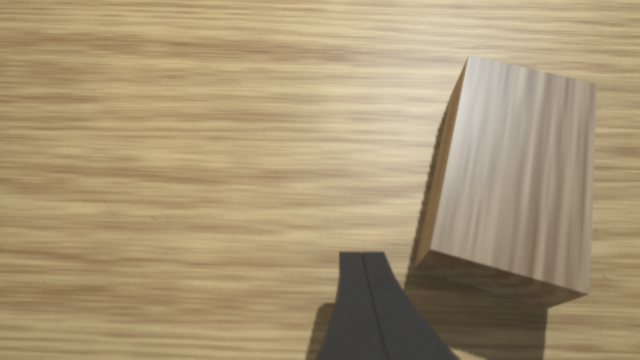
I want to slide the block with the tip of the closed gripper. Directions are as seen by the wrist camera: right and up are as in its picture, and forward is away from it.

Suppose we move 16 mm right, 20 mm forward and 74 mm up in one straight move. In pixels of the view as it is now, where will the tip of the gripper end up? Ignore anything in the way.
(409, 5)

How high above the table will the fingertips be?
21 mm

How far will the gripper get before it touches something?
All the way

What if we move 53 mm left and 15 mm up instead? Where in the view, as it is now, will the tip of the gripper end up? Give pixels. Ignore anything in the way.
(141, 213)

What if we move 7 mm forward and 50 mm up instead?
(357, 76)
